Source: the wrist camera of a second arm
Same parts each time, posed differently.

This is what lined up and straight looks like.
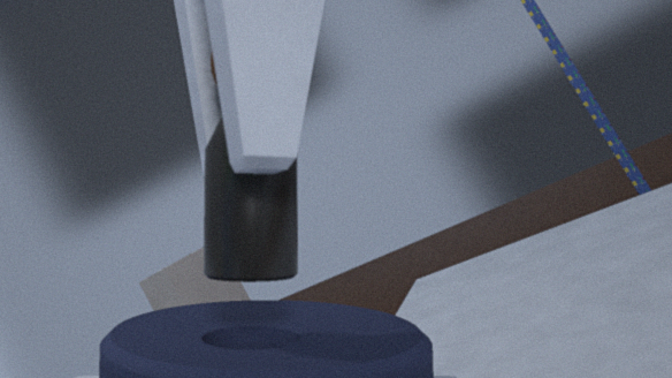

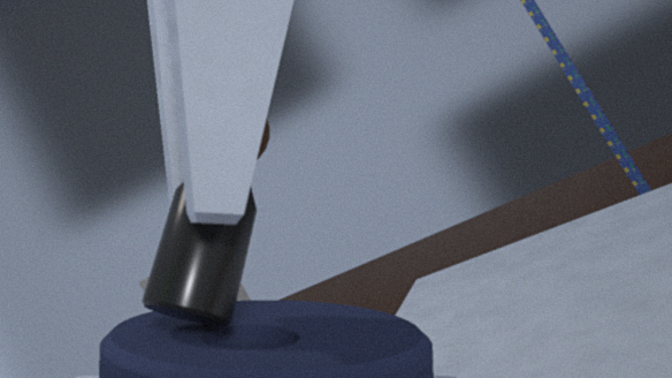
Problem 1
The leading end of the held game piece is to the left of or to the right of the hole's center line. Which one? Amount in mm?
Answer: Left, 8.4 mm

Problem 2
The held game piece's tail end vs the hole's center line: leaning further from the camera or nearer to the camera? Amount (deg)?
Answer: Further, 17°
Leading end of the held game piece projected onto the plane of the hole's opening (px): [185, 333]

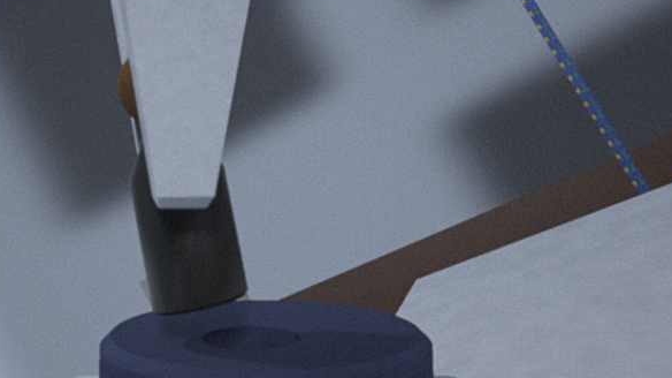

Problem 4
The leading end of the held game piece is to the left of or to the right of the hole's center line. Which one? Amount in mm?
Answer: Left, 6.3 mm
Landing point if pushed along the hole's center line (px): [201, 339]

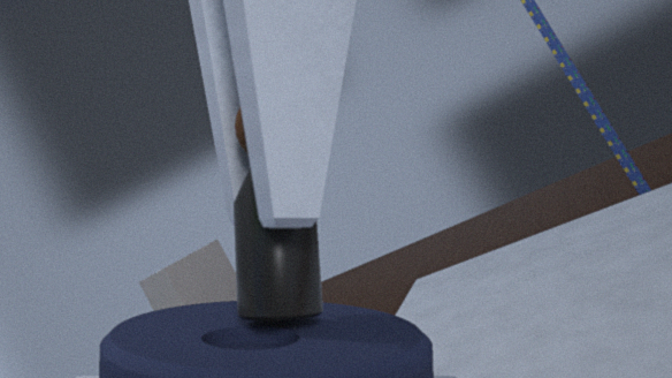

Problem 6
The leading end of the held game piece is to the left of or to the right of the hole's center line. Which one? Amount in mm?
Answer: Right, 4.0 mm

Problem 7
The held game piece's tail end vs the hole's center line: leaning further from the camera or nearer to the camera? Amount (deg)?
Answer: Further, 6°
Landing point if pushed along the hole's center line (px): [280, 325]

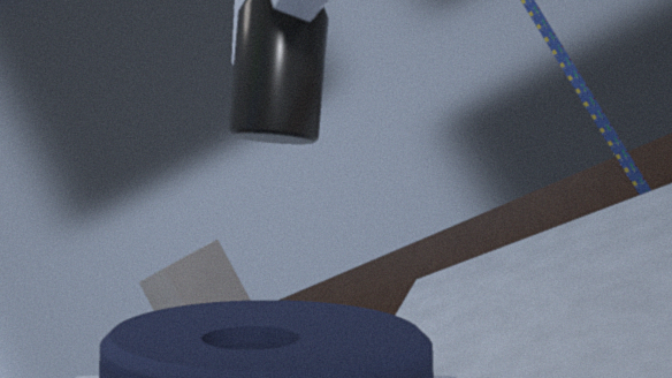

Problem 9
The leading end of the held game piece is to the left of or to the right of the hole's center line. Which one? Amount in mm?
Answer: Right, 2.9 mm

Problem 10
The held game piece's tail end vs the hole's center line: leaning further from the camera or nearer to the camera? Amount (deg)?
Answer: Nearer, 4°
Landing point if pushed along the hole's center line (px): [273, 335]

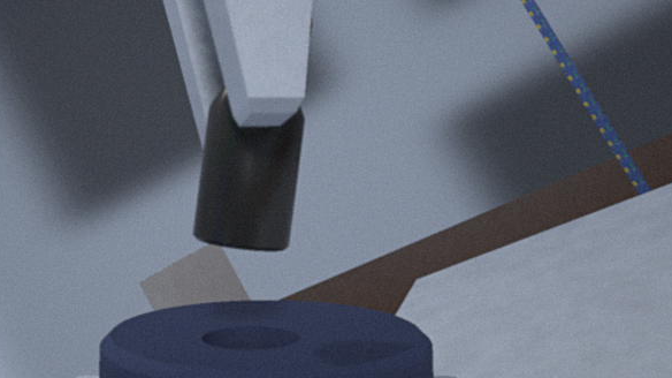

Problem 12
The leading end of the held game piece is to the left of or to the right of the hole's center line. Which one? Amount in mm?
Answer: Left, 1.3 mm

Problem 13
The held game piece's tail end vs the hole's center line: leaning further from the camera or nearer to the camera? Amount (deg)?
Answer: Nearer, 4°
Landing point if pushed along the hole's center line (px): [240, 341]

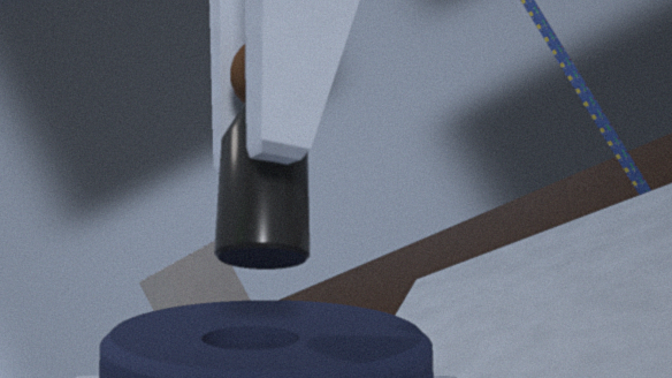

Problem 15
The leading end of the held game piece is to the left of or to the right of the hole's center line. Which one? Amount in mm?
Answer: Right, 1.4 mm

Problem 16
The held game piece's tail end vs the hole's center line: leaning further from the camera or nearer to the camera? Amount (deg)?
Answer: Further, 19°
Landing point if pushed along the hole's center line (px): [261, 339]
